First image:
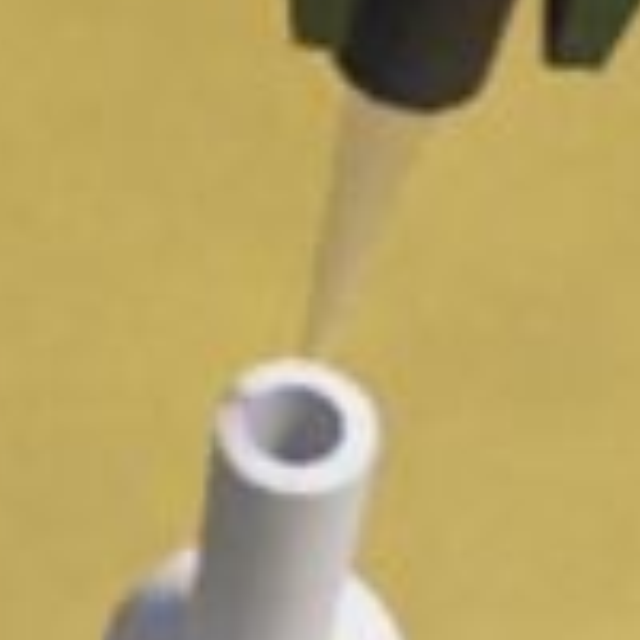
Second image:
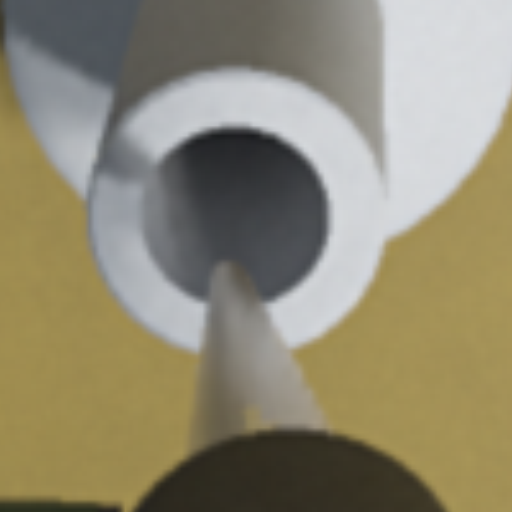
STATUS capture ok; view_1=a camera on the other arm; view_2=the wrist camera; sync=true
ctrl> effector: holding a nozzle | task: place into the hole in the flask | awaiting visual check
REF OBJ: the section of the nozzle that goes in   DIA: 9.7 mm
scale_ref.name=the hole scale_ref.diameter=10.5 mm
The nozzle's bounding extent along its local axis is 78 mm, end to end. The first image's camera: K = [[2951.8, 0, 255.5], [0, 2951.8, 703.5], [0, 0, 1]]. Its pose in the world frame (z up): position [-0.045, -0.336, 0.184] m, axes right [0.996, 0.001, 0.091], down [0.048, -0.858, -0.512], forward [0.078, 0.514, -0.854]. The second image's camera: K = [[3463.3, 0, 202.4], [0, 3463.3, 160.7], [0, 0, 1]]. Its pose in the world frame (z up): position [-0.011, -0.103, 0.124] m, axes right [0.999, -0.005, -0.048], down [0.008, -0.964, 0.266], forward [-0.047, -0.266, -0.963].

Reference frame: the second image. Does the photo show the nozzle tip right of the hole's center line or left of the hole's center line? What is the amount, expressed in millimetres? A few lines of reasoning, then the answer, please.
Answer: Tip at (229, 279), hole at (235, 217)
Gap along the axis ≈ 11.7 mm
Pushed straight in, it lands at (237, 215)
Its miss has a component of 2.4 px right
Scale that way ≈ 18.19 px/mm
Offset = 2.4 / 18.19 = 0.1 mm
So: right, 0.1 mm

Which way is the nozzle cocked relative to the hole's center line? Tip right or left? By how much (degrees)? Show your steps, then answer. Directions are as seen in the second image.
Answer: Tip at (229, 279)
30 mm back along its center line: (266, 484)
If it were straight, that would be at (201, 485)
The difference has a component of 63.7 px right
At about 23.04 px/mm, that's 63.7 / 23.04 = 2.8 mm
Its back end leans asin(2.8 / 30) = 5° that way, so its tip points left
So: left, 5°

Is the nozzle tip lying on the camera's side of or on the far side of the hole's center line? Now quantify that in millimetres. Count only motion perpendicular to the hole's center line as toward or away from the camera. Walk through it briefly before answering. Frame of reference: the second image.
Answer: The second image: tip at (229, 279), hole at (235, 217)
The first image: tip at (309, 353), hole at (295, 424)
Let g be the gap along the axis, d the offset away from the second image's camera, and s the offset to the right in the second image
s ≈ 0.1 mm
In the second image it looks 3.2 mm out along the axis: 0.28 g + 0.96 d = 3.2
In the first image it looks 7.1 mm out along the axis: 0.6 g - 0.8 d + 0.01 s = 7.1
Solving: g = 11.7 mm, d = -0.1 mm
So: camera's side, 0.1 mm

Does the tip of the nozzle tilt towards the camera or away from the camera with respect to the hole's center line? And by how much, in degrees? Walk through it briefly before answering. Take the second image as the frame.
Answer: Tip at (229, 279)
30 mm back along its center line: (266, 484)
If it were straight, that would be at (201, 485)
The difference has a component of 9.1 px towards the camera
At about 21.61 px/mm, that's 9.1 / 21.61 = 0.4 mm
Its back end leans asin(0.4 / 30) = 1° that way, so its tip points away from the camera
So: away, 1°

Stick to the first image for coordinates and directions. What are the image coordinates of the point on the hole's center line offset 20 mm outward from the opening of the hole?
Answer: (317, 301)

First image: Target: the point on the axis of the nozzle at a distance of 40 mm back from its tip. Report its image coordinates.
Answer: (400, 75)

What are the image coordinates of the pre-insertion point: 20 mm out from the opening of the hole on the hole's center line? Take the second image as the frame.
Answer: (219, 331)

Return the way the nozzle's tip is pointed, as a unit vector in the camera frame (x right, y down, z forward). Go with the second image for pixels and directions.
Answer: [-0.05, -0.26, 0.96]

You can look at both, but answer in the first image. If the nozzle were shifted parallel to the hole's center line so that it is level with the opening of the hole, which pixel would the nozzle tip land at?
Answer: (297, 424)
